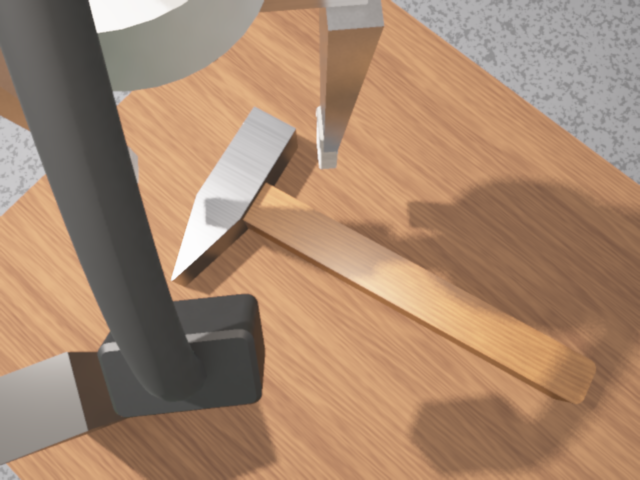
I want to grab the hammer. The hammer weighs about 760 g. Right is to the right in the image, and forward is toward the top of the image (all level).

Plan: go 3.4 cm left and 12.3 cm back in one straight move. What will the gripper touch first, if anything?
The tall block
